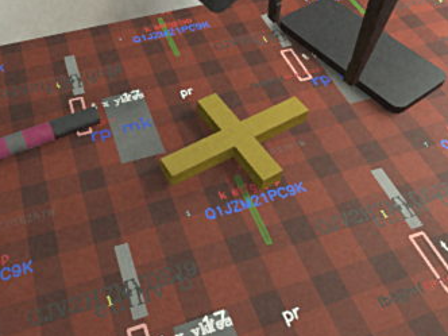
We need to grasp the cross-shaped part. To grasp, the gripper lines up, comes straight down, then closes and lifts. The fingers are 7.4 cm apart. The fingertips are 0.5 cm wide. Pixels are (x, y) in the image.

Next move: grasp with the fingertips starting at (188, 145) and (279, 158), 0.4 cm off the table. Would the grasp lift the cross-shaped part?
Yes.
